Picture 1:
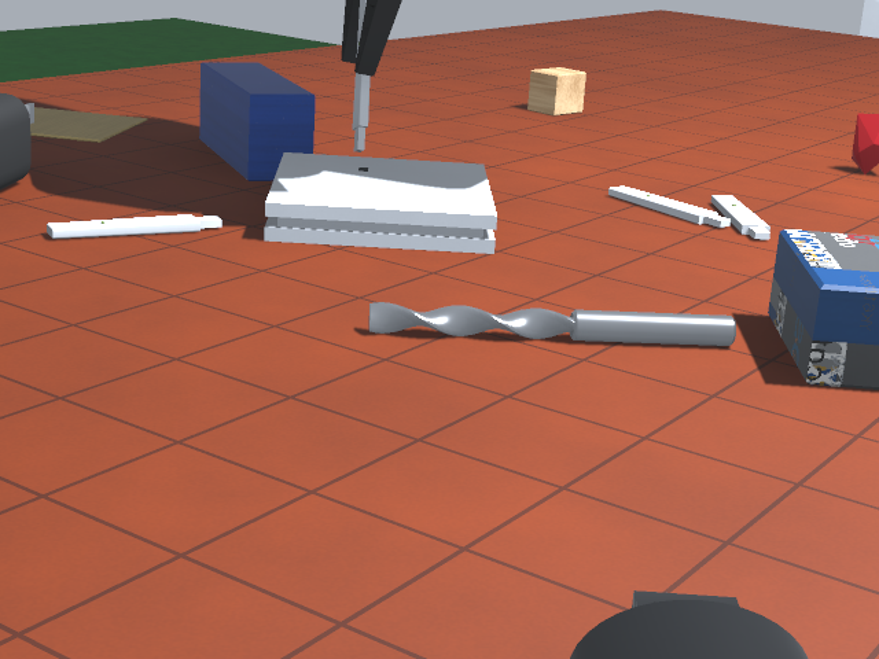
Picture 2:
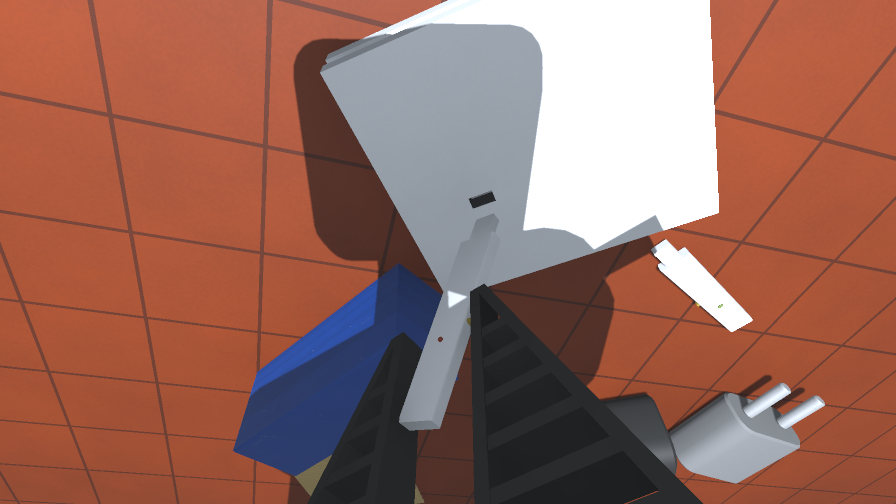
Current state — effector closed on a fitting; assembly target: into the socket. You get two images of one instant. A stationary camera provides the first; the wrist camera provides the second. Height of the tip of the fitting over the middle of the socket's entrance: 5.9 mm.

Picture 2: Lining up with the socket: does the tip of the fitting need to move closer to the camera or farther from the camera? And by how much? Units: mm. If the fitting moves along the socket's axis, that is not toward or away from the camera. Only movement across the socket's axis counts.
Closer, 1.7 mm
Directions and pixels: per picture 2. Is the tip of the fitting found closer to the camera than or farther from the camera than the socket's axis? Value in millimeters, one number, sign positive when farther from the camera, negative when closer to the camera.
1.7
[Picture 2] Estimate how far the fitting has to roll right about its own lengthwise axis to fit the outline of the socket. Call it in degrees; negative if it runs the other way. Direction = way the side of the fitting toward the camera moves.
15.3
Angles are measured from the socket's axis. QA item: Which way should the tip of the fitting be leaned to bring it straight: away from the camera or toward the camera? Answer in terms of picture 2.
The tip should be leaned 4.0° away from the camera.
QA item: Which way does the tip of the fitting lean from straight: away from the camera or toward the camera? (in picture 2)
The tip leans 4.0° toward the camera.
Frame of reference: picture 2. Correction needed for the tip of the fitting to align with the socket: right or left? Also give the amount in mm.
Left, 0.4 mm
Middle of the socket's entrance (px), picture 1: (363, 169)
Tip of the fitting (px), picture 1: (359, 151)
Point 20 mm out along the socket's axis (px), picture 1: (366, 107)
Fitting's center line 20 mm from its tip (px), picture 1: (362, 88)
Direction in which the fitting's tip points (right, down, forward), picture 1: [-0.05, 1.00, -0.04]
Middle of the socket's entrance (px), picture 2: (482, 199)
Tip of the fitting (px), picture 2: (487, 219)
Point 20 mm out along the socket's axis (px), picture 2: (492, 254)
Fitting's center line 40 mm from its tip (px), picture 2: (435, 373)
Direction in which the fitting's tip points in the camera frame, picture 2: [0.28, -0.70, 0.65]
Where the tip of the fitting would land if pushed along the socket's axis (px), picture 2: (484, 205)
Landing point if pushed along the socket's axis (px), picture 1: (358, 169)
